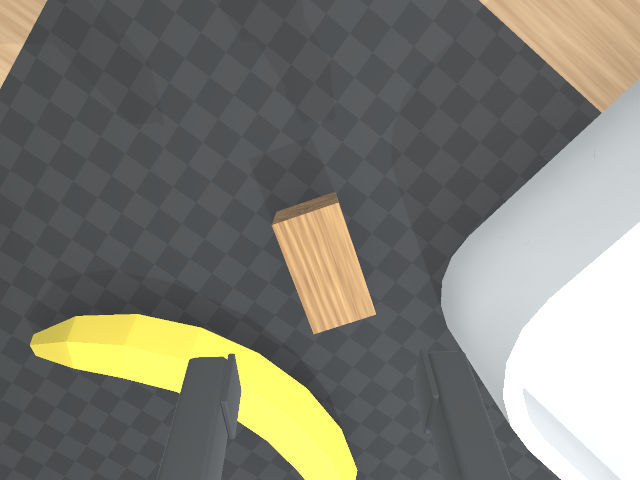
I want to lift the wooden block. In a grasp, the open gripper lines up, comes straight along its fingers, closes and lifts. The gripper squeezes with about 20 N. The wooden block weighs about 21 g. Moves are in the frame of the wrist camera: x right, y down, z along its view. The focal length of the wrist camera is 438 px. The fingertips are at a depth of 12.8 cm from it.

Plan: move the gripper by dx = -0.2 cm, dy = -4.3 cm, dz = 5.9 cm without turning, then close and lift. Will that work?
Yes.

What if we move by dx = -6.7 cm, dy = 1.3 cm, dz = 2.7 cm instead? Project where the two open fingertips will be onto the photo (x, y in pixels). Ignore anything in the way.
(64, 384) and (211, 381)

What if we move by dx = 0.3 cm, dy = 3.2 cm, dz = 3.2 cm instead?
(263, 433) and (406, 429)
